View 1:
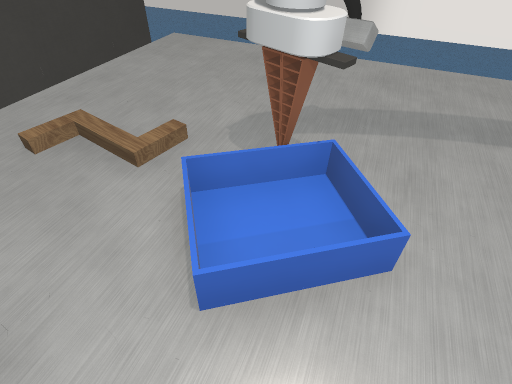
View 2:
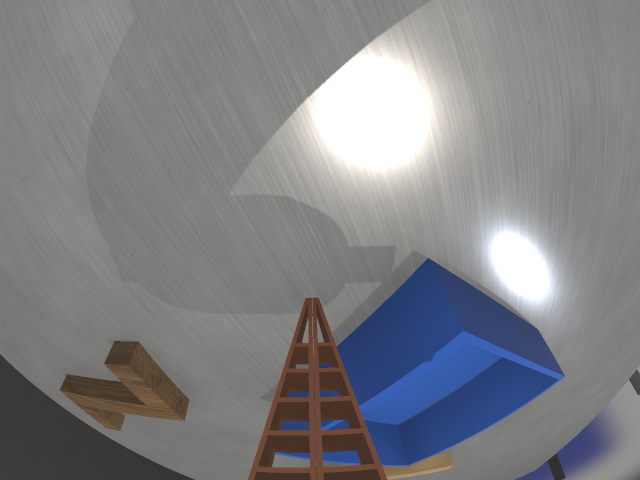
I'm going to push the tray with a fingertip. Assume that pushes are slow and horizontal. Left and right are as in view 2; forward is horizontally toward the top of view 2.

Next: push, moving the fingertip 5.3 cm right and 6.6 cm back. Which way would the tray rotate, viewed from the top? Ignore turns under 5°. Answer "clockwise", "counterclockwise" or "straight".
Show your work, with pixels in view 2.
The push goes from [312, 304] to [401, 374].
In view 2, it goes mostly right.
The center of mass is at [416, 390]. Projected to the push's height, it's at [414, 386].
The push's line passes through the center of mass.
Pushing right, through the center of mass, slides it with almost no turn.
Answer: straight
